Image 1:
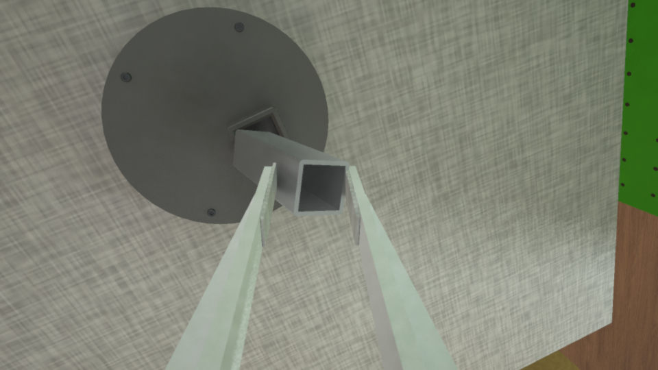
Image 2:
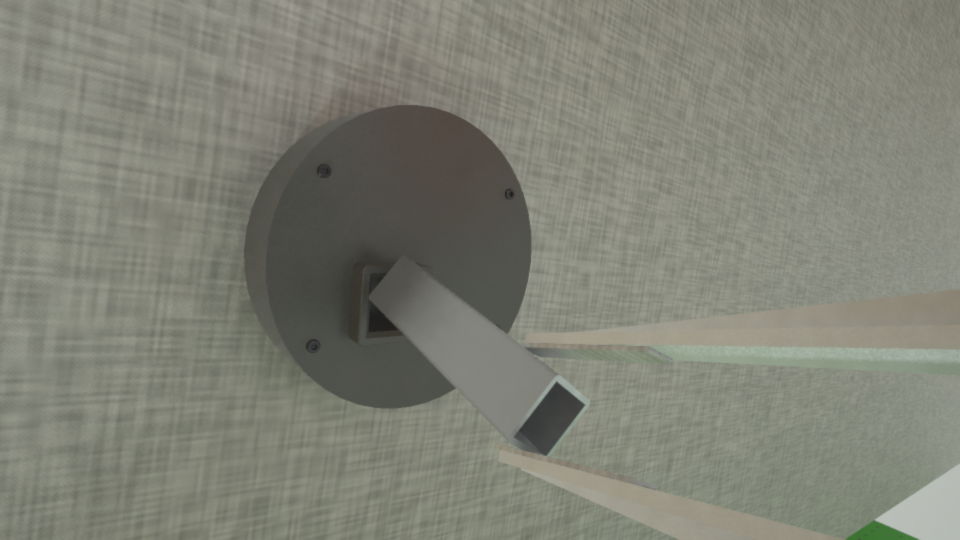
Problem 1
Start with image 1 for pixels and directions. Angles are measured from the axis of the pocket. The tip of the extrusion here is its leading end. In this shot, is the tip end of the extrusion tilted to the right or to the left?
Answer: It's tilted to the left.

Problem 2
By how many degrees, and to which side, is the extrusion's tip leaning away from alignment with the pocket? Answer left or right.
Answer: 13.7 degrees, left

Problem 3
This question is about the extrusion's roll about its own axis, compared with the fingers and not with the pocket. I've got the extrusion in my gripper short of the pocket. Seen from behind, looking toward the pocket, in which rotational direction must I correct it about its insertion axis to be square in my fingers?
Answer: Counter-clockwise

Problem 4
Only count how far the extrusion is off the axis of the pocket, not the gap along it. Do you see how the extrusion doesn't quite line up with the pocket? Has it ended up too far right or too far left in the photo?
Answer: It's ended up too far left.

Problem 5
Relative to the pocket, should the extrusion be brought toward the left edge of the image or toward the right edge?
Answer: It should be brought toward the right edge.

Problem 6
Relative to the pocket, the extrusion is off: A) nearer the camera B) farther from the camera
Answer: B

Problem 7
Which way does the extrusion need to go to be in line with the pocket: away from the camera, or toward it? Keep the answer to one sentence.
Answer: It needs to go toward the camera.

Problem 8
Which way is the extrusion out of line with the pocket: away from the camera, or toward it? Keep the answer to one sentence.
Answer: It is out of line away from the camera.

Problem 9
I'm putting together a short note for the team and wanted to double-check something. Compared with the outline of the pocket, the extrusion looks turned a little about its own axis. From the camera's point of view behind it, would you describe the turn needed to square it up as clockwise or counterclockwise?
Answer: Counterclockwise
